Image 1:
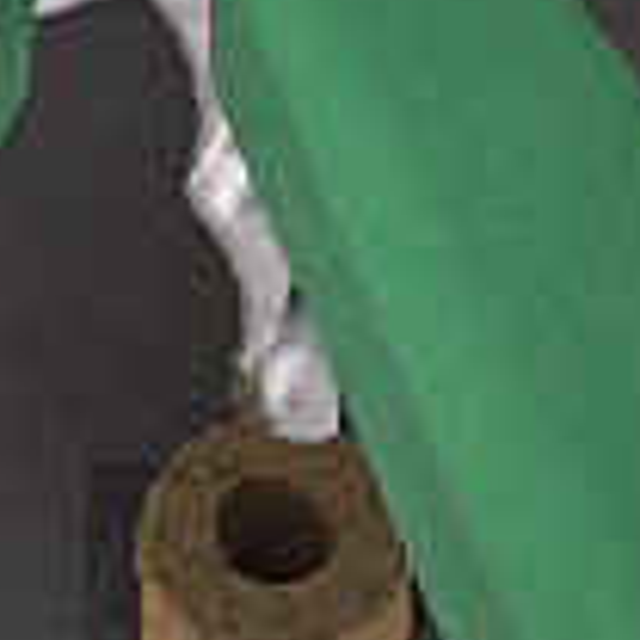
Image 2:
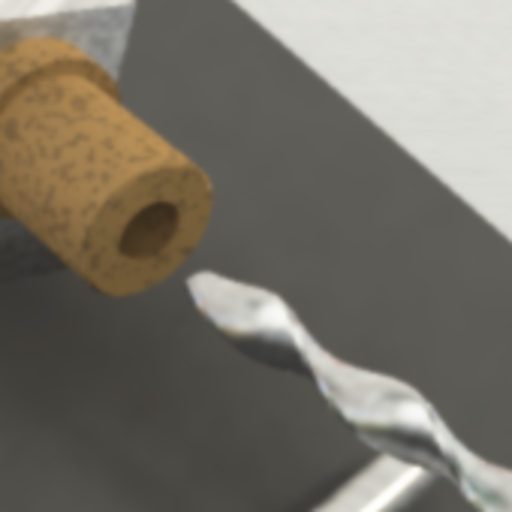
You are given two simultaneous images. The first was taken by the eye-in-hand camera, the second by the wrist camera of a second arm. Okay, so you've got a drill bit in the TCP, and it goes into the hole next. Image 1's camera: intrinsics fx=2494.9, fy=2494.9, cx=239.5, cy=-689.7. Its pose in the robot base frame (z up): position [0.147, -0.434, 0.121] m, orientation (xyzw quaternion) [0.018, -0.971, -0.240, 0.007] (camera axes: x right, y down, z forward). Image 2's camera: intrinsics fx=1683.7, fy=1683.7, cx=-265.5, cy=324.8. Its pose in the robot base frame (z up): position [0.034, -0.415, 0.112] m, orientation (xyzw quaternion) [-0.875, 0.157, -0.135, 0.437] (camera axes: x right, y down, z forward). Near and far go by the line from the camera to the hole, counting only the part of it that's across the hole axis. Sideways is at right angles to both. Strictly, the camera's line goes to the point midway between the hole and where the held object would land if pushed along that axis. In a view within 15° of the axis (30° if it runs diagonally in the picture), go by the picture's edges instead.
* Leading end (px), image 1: (288, 415)
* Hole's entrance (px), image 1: (275, 527)
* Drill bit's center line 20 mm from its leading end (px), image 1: (237, 166)
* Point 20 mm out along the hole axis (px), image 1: (277, 290)
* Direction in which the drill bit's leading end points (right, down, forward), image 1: [0.15, 0.87, 0.46]
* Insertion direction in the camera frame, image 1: [0.00, 0.89, 0.47]
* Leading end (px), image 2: (203, 285)
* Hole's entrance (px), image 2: (149, 232)
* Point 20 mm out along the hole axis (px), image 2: (276, 342)
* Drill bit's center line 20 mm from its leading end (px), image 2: (364, 398)
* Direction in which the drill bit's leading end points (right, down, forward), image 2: [-0.55, -0.53, 0.64]
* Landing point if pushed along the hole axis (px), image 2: (143, 233)
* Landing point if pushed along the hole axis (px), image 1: (287, 526)

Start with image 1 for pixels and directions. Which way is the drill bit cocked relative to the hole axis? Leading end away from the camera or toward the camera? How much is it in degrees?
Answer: 0°

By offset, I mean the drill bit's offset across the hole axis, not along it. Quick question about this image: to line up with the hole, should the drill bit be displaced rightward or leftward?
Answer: It should be displaced leftward.

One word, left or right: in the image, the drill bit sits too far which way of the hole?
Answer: right

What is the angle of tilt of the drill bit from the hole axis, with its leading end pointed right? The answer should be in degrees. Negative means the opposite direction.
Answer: 8

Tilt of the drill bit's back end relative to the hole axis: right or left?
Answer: Left
